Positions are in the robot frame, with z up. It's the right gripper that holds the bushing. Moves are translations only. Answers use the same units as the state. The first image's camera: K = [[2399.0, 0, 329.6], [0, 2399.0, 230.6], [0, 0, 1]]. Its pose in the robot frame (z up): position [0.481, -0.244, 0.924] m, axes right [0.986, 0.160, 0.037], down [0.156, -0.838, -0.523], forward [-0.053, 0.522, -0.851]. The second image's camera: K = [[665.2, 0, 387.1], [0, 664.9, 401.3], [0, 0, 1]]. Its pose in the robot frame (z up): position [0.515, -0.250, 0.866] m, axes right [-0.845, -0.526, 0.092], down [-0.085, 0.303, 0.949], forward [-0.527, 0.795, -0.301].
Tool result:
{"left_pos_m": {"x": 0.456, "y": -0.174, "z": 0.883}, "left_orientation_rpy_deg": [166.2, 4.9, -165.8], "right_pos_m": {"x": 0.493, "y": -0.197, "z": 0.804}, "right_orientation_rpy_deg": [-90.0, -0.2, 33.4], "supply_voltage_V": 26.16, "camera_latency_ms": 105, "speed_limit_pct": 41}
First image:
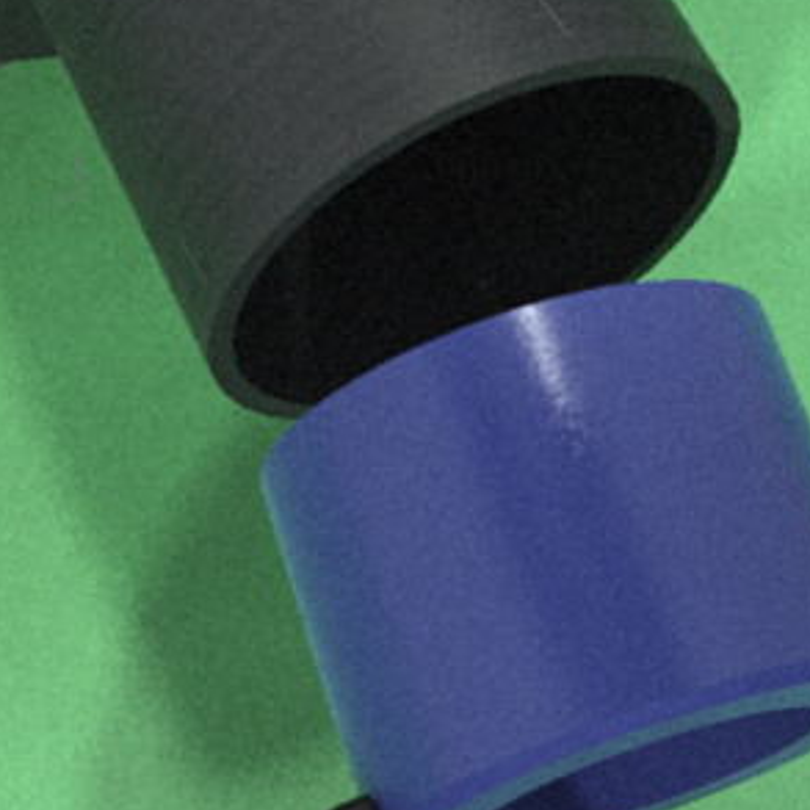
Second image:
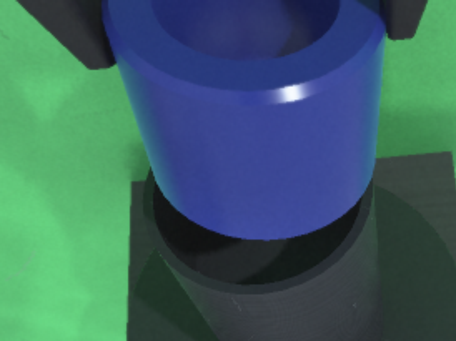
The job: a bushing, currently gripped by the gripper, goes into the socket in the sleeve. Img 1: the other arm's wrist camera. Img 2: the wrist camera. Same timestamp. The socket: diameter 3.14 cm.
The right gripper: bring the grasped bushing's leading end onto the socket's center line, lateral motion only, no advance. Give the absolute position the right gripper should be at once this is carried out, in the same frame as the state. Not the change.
{"x": 0.496, "y": -0.195, "z": 0.802}
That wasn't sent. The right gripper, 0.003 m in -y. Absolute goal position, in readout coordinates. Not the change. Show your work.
Now at {"x": 0.493, "y": -0.197, "z": 0.804}
Move by {"x": 0.000, "y": -0.003, "z": 0.000}
x: 0.493 + 0.000 = 0.493
y: -0.197 - 0.003 = -0.200
z: 0.804 + 0.000 = 0.804
Final answer: {"x": 0.493, "y": -0.200, "z": 0.804}
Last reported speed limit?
41%
